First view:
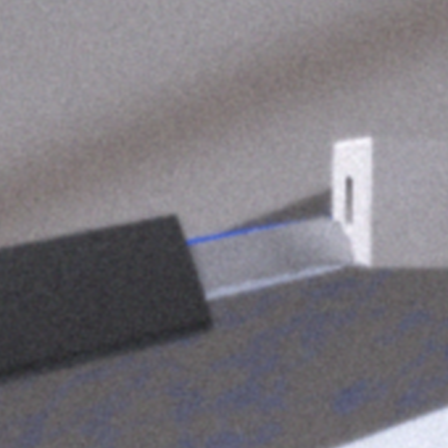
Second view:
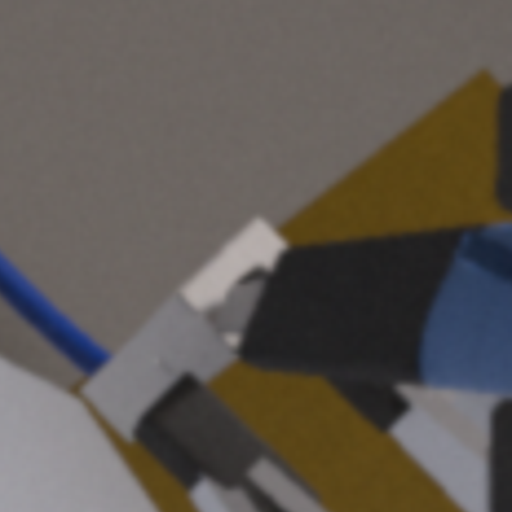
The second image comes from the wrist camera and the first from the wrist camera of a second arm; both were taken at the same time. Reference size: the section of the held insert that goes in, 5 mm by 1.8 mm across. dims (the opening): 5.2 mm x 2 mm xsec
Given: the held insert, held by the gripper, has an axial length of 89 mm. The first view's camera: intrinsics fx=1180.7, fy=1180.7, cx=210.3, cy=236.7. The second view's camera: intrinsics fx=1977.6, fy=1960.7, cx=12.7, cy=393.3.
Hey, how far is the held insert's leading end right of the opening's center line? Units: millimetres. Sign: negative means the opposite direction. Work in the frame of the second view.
-2.2
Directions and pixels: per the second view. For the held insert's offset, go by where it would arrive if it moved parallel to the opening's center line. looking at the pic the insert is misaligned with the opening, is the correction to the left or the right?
to the right
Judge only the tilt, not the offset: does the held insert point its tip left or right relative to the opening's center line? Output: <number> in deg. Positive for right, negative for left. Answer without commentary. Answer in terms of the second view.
1
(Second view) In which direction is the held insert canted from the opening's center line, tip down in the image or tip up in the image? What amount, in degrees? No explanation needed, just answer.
up, 14 deg
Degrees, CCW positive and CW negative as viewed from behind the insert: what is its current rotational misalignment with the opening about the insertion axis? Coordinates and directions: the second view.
23°
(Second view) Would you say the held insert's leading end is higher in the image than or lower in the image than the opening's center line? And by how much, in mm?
lower, 2.6 mm
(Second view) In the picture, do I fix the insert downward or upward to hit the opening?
Fix it upward in the picture.
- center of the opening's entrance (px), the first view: (348, 203)
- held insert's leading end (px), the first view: (343, 240)
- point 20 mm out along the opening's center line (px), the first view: (135, 201)
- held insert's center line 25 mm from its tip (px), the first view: (88, 296)
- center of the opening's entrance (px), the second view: (248, 285)
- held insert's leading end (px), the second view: (227, 309)
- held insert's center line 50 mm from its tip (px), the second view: (417, 307)
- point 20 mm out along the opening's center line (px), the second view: (315, 224)
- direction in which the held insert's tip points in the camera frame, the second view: [-0.15, -0.04, 0.99]
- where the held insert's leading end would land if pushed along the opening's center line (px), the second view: (226, 311)
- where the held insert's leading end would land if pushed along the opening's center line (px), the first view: (349, 240)
